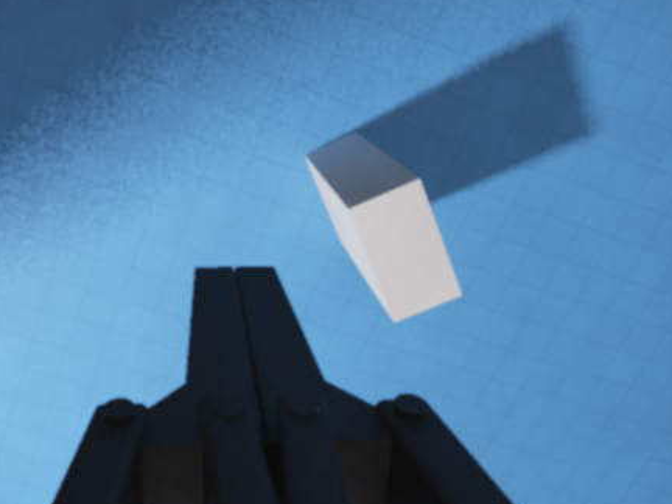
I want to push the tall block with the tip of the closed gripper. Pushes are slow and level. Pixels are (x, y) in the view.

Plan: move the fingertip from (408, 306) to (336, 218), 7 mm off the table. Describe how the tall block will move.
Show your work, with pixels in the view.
In the view, it goes mostly up.
The center of mass is at (372, 215). Projected to the push's height, it's at (351, 192).
The push's line passes left of the center of mass.
Pushing up, left of the center of mass, turns it clockwise.
Answer: It slides, and turns clockwise by about 30° (seen from above).
